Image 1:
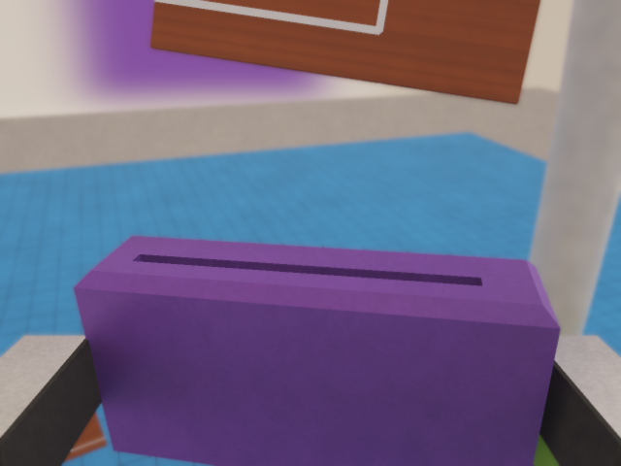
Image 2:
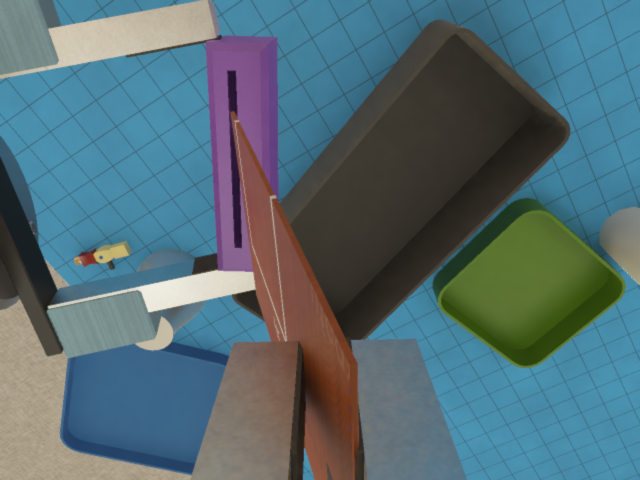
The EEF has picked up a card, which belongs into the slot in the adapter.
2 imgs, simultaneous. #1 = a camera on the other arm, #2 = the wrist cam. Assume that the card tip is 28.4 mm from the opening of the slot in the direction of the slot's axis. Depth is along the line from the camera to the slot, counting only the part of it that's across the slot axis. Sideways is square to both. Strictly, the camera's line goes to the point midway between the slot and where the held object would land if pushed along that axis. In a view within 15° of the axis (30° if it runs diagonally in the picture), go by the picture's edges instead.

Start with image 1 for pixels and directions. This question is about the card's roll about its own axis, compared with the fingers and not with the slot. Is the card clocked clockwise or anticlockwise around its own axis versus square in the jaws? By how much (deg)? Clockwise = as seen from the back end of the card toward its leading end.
Anticlockwise, 1.7 deg
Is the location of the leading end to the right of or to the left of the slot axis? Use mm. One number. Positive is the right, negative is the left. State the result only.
5.6
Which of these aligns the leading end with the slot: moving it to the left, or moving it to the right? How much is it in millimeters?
Left, 5.6 mm
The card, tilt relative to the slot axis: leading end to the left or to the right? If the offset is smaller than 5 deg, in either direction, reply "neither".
Left
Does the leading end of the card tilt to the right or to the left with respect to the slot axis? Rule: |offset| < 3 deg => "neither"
Left
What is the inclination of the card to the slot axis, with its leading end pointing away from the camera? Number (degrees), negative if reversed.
-15.0
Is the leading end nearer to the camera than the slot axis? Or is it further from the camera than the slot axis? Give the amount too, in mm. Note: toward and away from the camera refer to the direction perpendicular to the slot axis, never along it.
Further, 5.9 mm
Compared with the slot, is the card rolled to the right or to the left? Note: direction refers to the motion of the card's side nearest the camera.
Right
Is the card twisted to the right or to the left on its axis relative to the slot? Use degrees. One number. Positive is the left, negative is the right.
-5.5
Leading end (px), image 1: (330, 76)
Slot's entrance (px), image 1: (298, 268)
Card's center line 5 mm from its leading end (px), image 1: (336, 40)
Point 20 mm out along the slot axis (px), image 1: (293, 144)
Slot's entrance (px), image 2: (235, 165)
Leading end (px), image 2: (246, 211)
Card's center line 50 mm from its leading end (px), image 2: (291, 336)
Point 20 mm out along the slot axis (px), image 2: (224, 185)
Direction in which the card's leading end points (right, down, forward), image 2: [-0.28, -0.50, 0.82]
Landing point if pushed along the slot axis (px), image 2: (257, 179)
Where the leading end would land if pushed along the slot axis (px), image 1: (332, 251)
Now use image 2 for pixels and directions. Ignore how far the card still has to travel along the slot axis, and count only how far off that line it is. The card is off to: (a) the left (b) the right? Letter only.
b
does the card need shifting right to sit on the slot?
no
